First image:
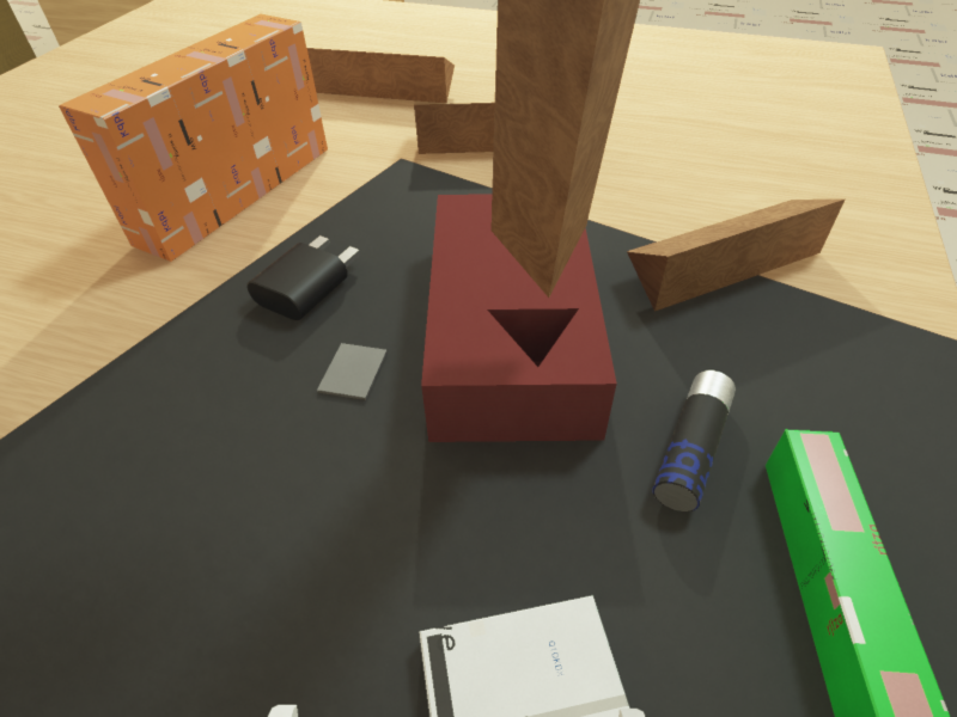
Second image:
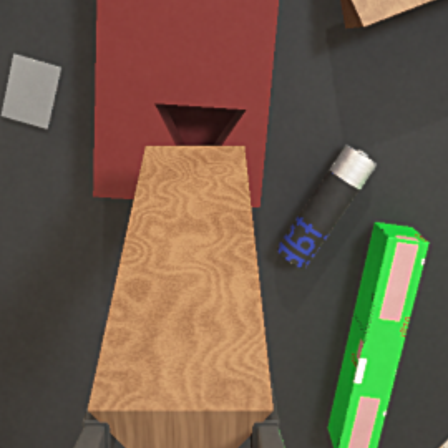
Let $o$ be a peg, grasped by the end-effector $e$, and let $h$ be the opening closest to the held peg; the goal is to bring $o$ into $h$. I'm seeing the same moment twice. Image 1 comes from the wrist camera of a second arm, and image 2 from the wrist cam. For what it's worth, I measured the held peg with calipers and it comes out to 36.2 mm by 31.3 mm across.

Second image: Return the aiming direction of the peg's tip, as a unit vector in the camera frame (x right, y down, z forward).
[0.00, -0.51, 0.86]

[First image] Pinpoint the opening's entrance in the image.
(534, 327)

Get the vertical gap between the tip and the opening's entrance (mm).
46.2

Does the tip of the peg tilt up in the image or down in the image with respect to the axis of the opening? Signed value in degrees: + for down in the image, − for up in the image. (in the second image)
-16

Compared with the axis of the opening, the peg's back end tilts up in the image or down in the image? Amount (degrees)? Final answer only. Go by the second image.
16° down

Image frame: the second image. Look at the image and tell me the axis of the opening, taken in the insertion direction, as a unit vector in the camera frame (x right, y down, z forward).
[0.00, -0.24, 0.97]

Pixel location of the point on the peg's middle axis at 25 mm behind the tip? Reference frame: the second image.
(193, 206)

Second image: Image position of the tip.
(195, 170)

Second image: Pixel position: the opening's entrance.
(198, 133)

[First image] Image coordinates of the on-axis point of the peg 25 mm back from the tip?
(548, 204)

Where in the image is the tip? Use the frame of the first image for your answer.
(542, 250)

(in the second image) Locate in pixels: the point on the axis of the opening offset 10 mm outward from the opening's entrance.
(198, 136)

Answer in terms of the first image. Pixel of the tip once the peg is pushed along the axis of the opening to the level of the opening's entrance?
(536, 339)

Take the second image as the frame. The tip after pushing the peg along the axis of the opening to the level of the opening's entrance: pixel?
(198, 149)

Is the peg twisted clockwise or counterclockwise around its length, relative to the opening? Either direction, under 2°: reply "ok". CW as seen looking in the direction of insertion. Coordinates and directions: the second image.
counterclockwise

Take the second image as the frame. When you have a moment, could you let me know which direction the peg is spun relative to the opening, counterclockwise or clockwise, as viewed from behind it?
Counterclockwise

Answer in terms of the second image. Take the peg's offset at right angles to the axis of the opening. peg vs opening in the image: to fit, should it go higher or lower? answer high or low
high

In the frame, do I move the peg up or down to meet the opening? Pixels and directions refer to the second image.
up

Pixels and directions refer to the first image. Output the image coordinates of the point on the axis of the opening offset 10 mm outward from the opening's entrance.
(535, 310)
